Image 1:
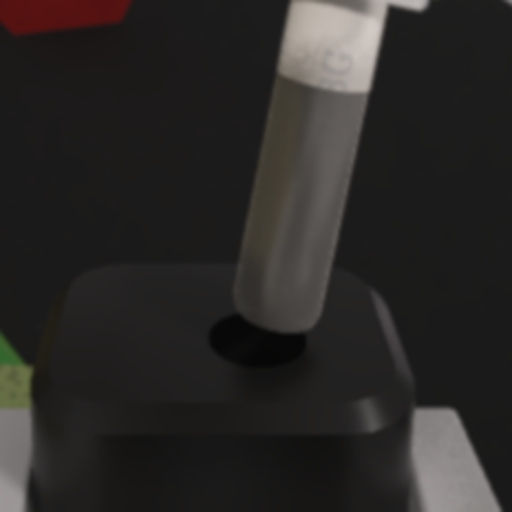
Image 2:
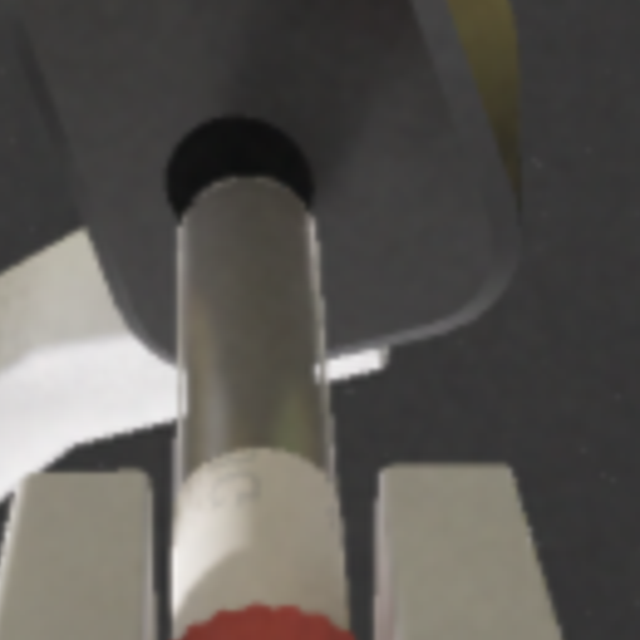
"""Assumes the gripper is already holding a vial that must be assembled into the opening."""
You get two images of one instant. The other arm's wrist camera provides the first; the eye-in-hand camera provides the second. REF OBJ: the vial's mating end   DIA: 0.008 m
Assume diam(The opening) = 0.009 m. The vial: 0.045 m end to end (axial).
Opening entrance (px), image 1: (257, 338)
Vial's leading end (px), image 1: (274, 312)
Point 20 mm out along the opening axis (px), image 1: (260, 128)
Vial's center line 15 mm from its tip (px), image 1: (307, 152)
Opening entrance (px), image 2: (239, 185)
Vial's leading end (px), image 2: (247, 227)
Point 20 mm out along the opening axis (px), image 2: (190, 380)
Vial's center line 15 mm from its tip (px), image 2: (253, 413)
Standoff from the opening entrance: 2.4 mm
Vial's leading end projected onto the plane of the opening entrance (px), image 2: (251, 206)
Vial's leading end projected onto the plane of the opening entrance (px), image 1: (274, 336)
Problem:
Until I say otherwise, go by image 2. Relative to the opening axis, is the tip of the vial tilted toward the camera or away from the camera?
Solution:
Toward
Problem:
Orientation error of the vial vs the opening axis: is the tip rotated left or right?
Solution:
Left
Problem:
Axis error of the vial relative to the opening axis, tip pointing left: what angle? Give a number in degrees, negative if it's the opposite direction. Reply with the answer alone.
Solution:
10
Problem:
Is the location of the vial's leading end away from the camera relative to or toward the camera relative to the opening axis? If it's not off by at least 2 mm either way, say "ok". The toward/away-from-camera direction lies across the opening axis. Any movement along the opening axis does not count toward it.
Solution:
ok
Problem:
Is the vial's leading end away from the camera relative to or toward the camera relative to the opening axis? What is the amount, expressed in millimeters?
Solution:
1.2 mm away
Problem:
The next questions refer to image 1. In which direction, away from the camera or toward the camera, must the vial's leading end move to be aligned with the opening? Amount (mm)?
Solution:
0.4 mm toward
